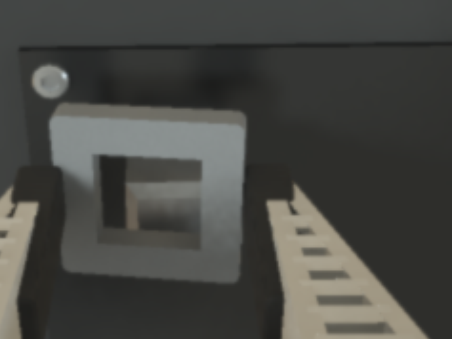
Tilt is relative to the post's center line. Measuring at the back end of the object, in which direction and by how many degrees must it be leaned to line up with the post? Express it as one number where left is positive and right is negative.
-7°
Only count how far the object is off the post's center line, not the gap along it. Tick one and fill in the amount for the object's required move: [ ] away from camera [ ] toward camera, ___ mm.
Away from camera, 9.9 mm
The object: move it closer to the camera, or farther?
Farther
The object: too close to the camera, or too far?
Too close
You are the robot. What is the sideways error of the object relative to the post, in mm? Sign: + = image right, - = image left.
-3.9 mm
